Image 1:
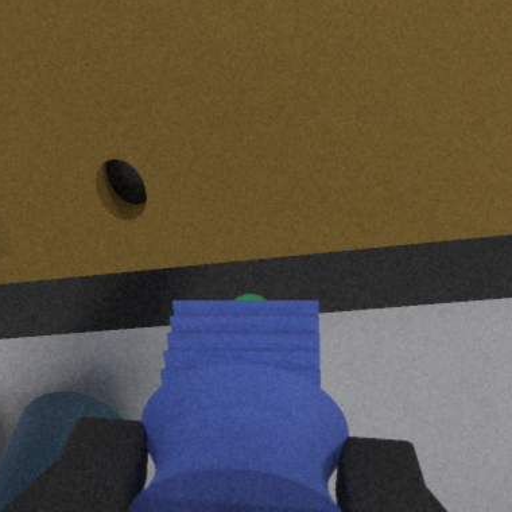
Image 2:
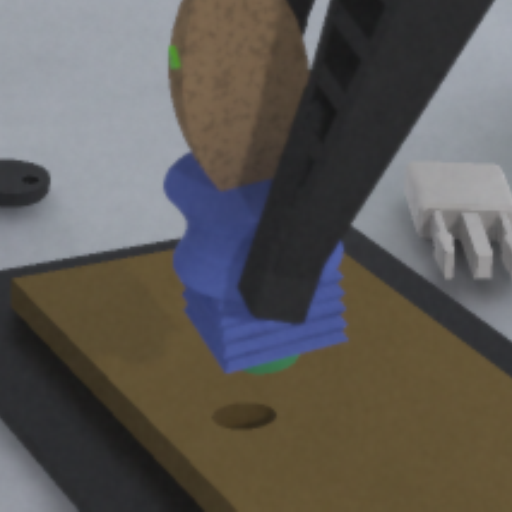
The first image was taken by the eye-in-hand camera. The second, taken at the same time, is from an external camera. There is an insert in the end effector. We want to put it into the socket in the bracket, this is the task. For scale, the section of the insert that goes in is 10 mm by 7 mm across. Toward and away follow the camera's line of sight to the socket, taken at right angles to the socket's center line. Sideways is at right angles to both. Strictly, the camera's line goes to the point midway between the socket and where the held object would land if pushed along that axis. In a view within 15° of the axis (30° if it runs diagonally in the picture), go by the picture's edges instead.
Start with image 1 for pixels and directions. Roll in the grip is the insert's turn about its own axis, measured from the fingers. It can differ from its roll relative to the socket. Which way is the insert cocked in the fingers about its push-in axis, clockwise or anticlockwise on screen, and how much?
anticlockwise, 5.9°
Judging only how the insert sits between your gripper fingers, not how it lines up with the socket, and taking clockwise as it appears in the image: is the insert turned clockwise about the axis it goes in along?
No
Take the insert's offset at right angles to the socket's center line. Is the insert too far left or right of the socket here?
right
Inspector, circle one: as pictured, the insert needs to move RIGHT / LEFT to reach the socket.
Left
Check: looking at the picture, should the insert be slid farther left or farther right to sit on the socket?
Farther left
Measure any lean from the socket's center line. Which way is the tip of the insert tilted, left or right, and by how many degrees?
Left, 8.1 degrees
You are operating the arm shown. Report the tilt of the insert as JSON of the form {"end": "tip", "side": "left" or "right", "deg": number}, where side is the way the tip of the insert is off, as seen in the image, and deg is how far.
{"end": "tip", "side": "left", "deg": 8.1}
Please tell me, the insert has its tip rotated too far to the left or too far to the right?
Too far to the left.
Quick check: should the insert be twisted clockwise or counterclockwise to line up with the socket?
counterclockwise
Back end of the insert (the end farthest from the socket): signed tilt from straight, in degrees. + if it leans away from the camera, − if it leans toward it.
7.3°
